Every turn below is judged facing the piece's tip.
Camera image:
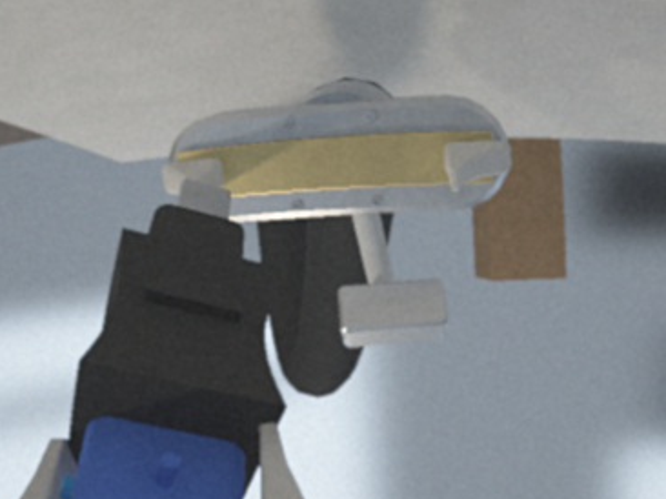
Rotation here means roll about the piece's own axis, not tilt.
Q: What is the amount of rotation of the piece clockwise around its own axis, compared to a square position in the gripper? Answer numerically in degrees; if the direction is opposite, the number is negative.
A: -23
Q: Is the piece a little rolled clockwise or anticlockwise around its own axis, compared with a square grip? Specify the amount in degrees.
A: 23 degrees anticlockwise
